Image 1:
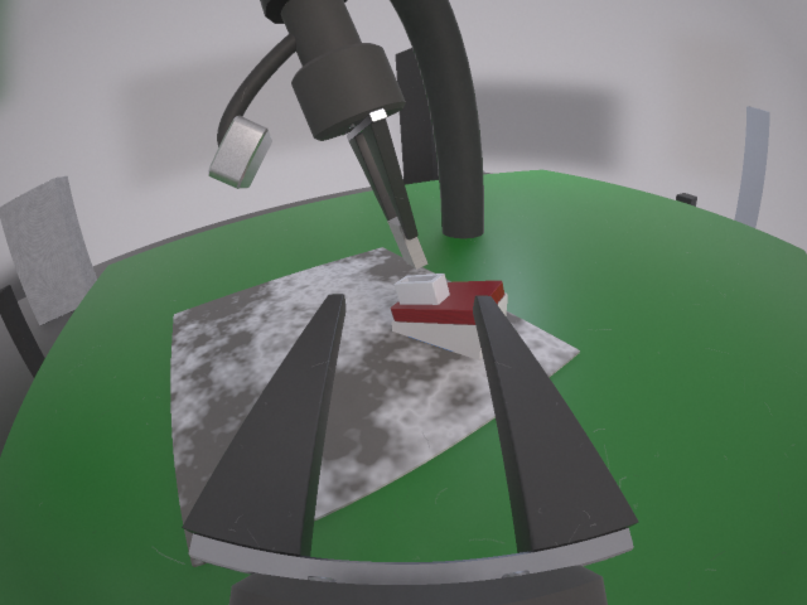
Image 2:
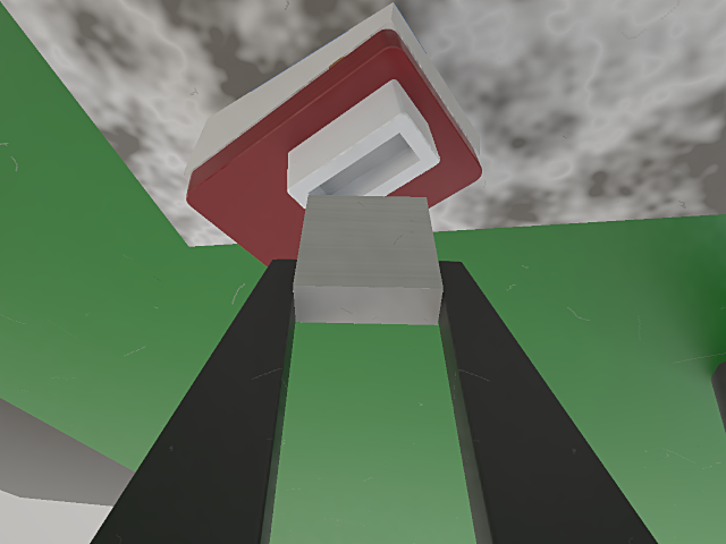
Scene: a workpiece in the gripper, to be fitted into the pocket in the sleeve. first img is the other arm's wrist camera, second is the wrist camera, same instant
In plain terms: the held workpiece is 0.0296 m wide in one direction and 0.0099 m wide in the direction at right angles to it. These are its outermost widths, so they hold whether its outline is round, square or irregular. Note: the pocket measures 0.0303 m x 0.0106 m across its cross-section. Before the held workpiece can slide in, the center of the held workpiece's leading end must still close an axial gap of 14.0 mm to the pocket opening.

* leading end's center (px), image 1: (415, 261)
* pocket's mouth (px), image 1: (418, 278)
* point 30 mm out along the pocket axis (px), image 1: (408, 243)
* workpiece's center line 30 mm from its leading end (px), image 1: (401, 227)
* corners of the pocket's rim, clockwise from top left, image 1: (400, 282), (407, 277), (437, 275), (430, 280)
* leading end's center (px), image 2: (366, 212)
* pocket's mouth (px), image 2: (363, 176)
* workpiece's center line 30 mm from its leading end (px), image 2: (367, 287)
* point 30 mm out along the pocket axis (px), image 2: (375, 252)
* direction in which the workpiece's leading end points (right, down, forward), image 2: [0.01, -0.61, 0.79]
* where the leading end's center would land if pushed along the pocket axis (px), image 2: (361, 180)
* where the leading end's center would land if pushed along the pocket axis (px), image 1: (420, 278)
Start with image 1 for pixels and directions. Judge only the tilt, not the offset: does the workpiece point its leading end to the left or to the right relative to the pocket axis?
right
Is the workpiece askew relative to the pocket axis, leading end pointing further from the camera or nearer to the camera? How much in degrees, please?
further, 8 degrees
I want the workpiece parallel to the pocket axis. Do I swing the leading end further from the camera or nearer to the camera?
nearer
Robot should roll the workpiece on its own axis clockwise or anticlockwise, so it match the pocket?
anticlockwise
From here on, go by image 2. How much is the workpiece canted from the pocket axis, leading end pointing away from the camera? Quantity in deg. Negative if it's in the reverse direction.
+9
